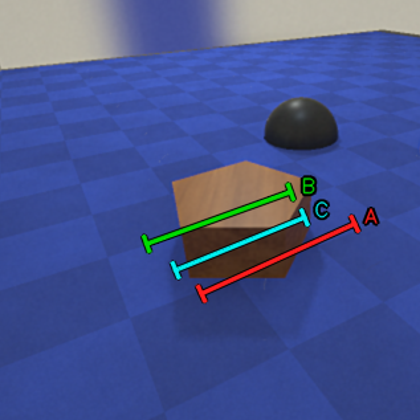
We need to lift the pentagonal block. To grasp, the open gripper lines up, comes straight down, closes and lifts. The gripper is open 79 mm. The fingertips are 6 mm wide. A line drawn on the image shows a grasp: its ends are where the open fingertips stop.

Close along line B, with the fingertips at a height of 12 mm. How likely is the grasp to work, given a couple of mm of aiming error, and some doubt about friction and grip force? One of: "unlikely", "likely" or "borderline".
likely
